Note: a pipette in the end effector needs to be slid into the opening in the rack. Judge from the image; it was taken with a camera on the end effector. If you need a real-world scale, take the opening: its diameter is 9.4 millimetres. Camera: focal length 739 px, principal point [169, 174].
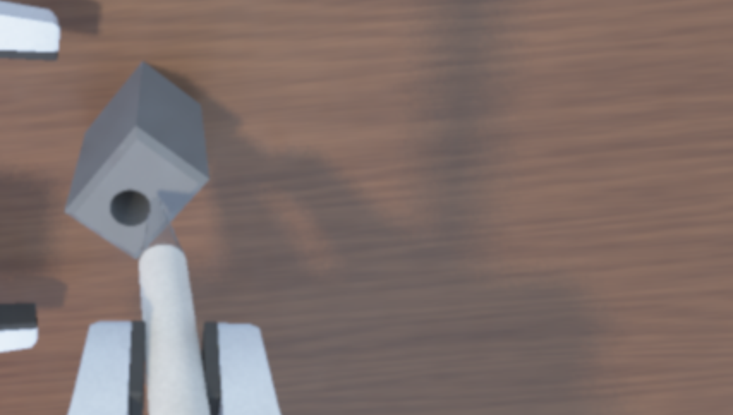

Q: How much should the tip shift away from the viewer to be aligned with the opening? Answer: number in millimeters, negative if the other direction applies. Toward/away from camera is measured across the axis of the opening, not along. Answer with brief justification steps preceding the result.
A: Tip at [155, 200], opening at [130, 208]
Gap along the axis ≈ 4.2 mm
Pushed straight in, it lands at [155, 191]
Its miss has a component of 18.4 px toward the viewer
Scale that way ≈ 3.96 px/mm
Offset = 18.4 / 3.96 = 4.6 mm
So: 4.6
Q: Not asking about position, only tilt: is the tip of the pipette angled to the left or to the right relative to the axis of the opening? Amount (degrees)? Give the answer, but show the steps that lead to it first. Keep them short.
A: Tip at [155, 200]
50 mm back along its center line: [174, 372]
If it were straight, that would be at [150, 348]
The difference has a component of 25.7 px to the right
At about 6.33 px/mm, that's 25.7 / 6.33 = 4.1 mm
Its back end leans asin(4.1 / 50) = 5° that way, so its tip points to the left
So: 5° left
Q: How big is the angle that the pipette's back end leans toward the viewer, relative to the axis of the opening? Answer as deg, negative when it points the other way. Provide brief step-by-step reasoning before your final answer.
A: Tip at [155, 200]
50 mm back along its center line: [174, 372]
If it were straight, that would be at [150, 348]
The difference has a component of 23.6 px away from the viewer
At about 5.02 px/mm, that's 23.6 / 5.02 = 4.7 mm
Its back end leans asin(4.7 / 50) = 5° that way, so its tip points toward the viewer
So: -5
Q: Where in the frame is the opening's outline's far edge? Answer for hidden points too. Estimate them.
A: [129, 226]
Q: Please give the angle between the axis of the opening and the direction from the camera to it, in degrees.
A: 28
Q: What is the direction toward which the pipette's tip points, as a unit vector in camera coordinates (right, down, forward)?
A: [-0.08, -0.52, 0.85]
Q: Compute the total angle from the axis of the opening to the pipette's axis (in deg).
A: 7
